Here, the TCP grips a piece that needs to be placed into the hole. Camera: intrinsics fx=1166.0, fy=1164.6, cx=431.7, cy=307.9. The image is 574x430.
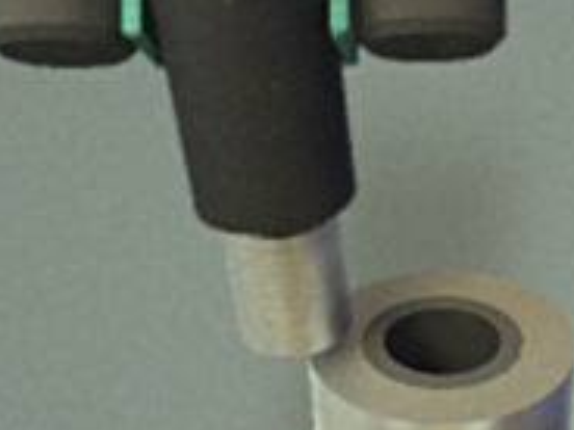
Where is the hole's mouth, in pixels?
[442, 340]

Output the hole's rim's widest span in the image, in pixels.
118

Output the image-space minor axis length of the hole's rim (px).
67

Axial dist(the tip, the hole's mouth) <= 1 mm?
yes

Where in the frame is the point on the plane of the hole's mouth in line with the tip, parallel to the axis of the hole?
[299, 341]

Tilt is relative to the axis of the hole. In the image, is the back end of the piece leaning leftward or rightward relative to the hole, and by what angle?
Leftward, 4°

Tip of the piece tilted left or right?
Right

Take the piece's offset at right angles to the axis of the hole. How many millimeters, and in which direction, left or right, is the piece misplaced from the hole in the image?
12.3 mm, left
